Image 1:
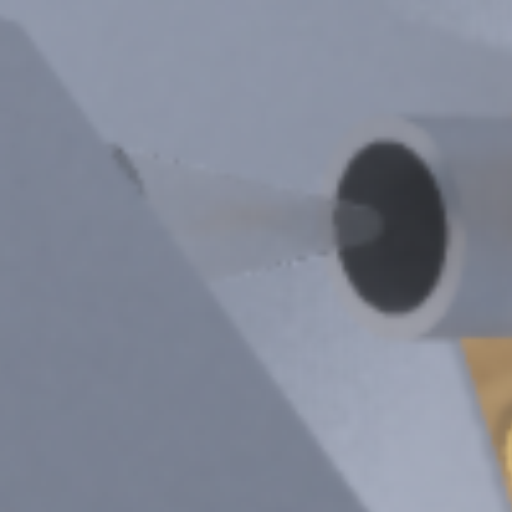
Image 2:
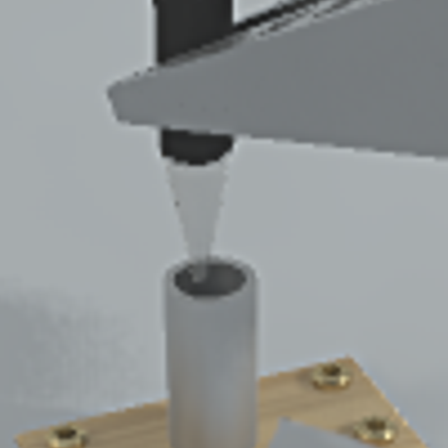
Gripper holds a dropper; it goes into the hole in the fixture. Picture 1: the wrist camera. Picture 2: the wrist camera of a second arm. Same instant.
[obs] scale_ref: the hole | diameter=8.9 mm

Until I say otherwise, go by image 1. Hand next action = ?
Shift the dropper 1.2 mm nearer to the camera. Then push it straight in.
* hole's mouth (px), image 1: x=389, y=226
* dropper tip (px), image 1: x=371, y=224
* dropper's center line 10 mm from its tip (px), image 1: x=220, y=226
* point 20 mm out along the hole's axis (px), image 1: x=75, y=230
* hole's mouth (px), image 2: x=209, y=279
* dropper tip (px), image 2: x=199, y=278
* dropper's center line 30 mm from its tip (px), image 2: x=194, y=53
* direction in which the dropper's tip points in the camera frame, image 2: [0.08, 0.81, 0.59]
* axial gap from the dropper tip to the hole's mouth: 0.1 mm
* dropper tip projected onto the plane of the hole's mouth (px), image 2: x=200, y=279
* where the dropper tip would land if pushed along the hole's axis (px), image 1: x=374, y=224
